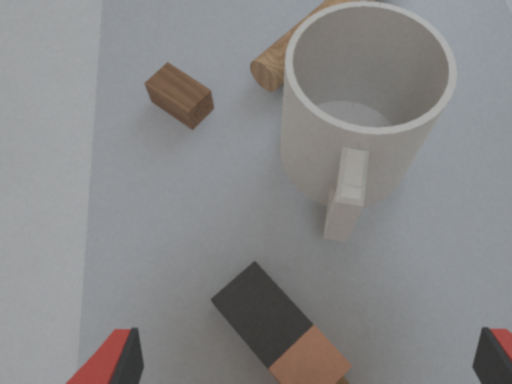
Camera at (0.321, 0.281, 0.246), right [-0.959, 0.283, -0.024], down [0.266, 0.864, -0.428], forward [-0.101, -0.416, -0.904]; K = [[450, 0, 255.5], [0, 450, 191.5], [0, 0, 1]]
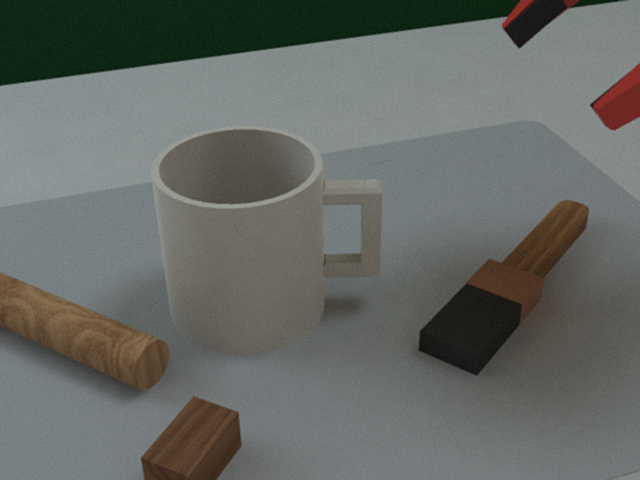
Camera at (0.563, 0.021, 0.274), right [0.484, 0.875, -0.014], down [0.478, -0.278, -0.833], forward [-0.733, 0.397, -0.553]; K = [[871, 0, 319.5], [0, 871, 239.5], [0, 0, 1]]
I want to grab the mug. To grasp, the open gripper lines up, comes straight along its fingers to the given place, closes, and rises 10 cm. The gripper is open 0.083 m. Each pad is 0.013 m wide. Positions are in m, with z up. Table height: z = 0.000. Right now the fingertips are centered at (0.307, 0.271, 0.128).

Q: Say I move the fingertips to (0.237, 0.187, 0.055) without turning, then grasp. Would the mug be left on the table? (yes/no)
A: no

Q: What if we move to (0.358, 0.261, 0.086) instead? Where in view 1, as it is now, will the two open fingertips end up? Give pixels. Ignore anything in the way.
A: (19, 375) and (268, 375)

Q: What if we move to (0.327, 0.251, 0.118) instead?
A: (69, 298) and (362, 298)
